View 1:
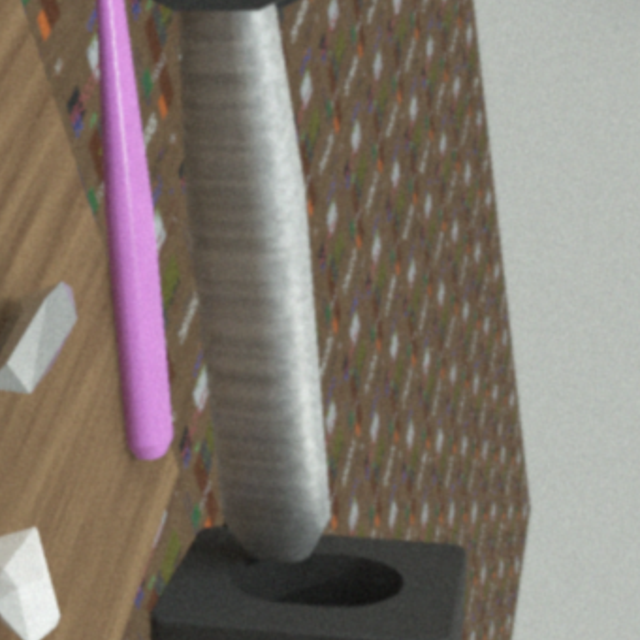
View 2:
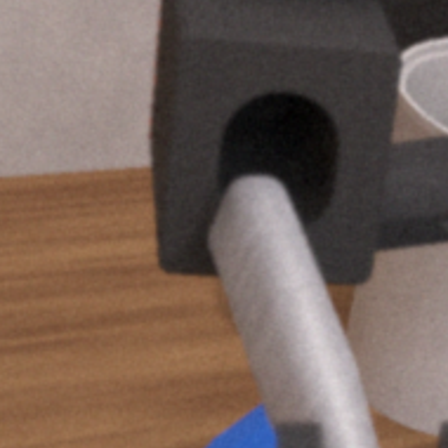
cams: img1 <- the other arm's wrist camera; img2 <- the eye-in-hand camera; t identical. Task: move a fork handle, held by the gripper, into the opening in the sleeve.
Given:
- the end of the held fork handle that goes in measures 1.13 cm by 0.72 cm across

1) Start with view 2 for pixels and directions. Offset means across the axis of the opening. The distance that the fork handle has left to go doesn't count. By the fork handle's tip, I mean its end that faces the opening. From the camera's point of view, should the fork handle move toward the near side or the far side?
Toward the near side.
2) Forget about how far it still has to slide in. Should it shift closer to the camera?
Yes
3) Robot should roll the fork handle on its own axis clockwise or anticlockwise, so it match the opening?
anticlockwise
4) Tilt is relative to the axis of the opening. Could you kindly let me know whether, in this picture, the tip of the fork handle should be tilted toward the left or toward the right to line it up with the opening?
The tip should be tilted toward the right.
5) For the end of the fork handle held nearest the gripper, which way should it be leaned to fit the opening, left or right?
left
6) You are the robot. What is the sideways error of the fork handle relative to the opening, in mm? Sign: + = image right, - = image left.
-4.8 mm
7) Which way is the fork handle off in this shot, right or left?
It's off to the left.
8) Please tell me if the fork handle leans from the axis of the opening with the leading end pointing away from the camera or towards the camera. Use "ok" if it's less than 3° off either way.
Towards
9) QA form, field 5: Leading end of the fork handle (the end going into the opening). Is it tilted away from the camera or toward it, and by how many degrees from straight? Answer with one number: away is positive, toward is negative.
-7°
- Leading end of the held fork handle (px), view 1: (279, 550)
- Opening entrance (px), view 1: (316, 578)
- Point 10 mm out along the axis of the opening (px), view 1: (318, 484)
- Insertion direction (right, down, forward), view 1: [0.00, 0.90, 0.43]
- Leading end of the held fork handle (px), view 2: (241, 203)
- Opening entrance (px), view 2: (278, 165)
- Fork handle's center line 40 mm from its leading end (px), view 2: (317, 407)
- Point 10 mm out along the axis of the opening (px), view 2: (286, 201)
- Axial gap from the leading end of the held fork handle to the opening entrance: 1.2 mm
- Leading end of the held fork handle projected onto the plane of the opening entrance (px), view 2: (241, 199)
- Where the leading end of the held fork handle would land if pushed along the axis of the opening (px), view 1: (279, 561)
